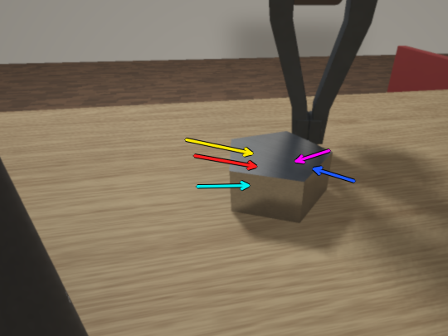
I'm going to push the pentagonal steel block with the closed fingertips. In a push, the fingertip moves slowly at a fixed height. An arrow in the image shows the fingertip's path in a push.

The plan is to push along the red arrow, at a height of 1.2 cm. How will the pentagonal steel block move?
It slides, and turns clockwise by about 10° (seen from above).
